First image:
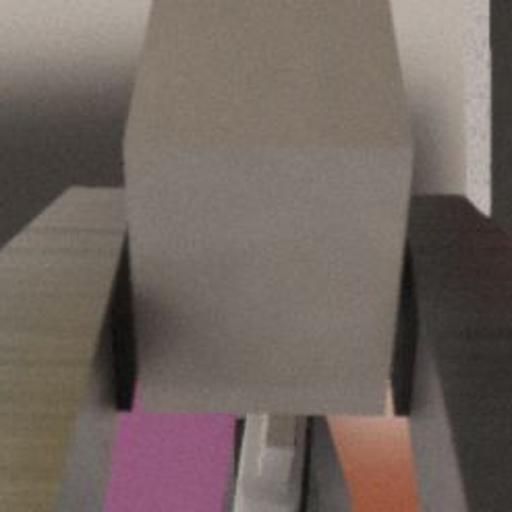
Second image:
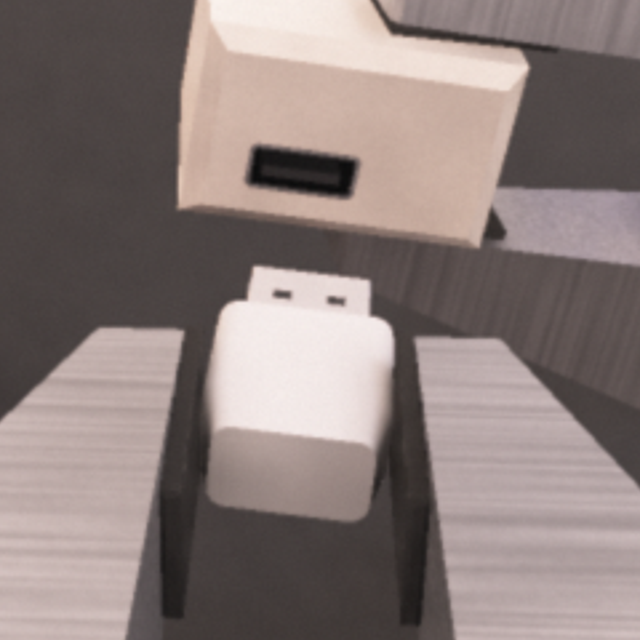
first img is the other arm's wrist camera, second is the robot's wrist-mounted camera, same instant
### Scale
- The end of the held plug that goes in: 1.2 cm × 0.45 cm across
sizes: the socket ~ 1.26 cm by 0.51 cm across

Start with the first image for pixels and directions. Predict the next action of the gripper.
Tilt the held plug's tail end 5° right and 8° closer to the camera, pivoting on its tip. Roll it 4° clockwise, as seen from its tail end. Move the held plug 1 mm right and 1 mm closer to the camera. Then slide it straight in.
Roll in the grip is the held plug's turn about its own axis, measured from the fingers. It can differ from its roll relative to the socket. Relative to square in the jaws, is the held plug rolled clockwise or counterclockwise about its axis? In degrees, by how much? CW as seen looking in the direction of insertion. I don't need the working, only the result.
Clockwise, 5°
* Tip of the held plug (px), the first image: (282, 408)
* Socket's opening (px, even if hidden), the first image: (298, 264)
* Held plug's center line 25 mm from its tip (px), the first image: (265, 497)
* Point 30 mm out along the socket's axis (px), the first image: (291, 422)
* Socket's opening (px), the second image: (302, 171)
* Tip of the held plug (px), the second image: (309, 292)
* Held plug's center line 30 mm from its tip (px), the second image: (292, 457)
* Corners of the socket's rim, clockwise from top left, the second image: (254, 146), (357, 160), (349, 196), (247, 183)
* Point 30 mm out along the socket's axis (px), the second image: (321, 310)
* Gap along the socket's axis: 29 mm
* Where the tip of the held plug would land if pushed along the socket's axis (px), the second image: (293, 161)
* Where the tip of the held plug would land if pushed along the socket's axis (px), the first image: (288, 256)
